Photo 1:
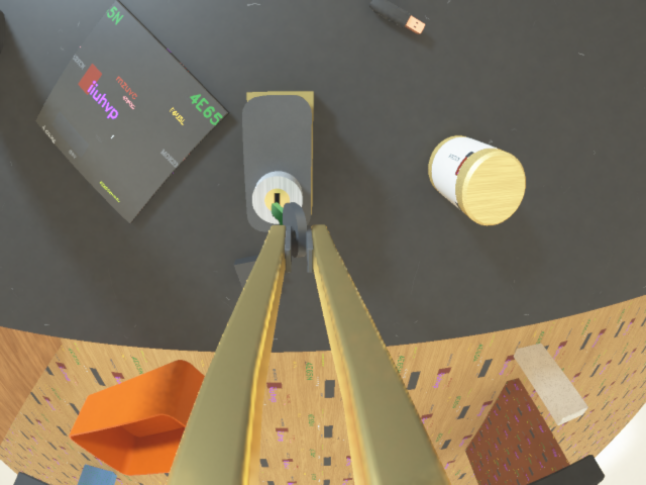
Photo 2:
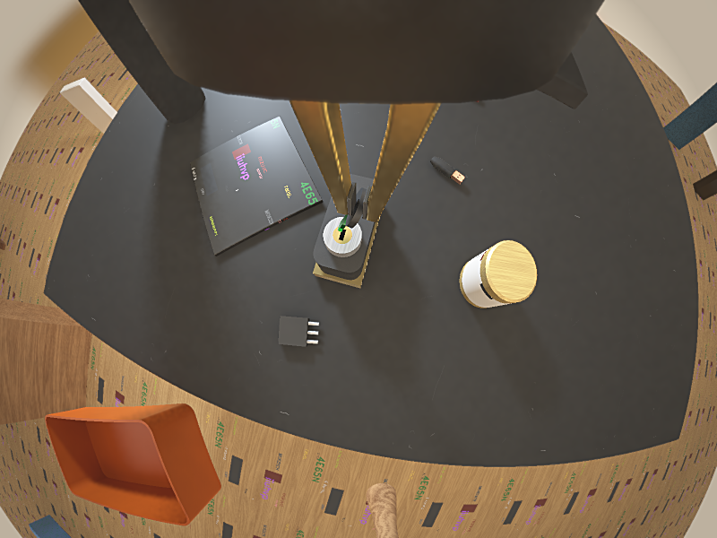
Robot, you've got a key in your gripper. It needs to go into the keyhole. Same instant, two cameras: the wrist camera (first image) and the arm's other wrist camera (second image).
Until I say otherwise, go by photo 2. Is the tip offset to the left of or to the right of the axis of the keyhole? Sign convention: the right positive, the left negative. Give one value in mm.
-1

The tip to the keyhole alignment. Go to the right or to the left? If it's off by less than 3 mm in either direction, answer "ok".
ok

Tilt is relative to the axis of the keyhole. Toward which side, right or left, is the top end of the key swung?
right

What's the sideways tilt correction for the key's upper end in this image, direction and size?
Left, 19°

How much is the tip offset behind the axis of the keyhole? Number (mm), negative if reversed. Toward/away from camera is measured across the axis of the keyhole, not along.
0
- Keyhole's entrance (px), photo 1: (277, 200)
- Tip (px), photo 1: (273, 209)
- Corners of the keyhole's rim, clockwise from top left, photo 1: (273, 193), (280, 193), (280, 208), (274, 208)
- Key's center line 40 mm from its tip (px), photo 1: (297, 233)
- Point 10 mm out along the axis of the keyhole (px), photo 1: (276, 206)
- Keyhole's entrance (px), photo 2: (342, 234)
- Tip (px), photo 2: (339, 228)
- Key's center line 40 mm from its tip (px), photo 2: (359, 204)
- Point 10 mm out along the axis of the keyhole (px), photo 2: (341, 230)
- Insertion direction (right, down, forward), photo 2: [-0.01, 0.20, 0.98]
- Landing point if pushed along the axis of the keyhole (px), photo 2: (340, 234)
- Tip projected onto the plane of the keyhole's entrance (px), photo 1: (274, 201)

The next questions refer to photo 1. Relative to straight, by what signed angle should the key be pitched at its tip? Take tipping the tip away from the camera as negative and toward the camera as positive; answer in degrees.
+9°
